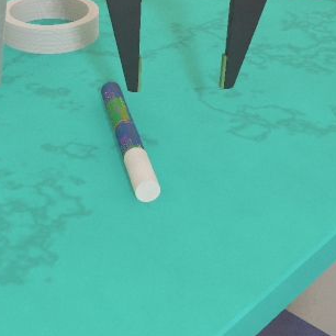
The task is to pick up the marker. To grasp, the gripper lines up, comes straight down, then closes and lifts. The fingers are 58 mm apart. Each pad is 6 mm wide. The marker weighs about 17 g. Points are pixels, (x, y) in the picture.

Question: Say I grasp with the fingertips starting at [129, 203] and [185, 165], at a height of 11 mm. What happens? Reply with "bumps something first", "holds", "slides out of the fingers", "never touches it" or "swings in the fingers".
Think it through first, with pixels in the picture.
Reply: Way in: clear.
The fingers overlap it by 6 mm from their tips.
They meet a corner or a slope.
That's too steep for friction to hold.
Answer: slides out of the fingers
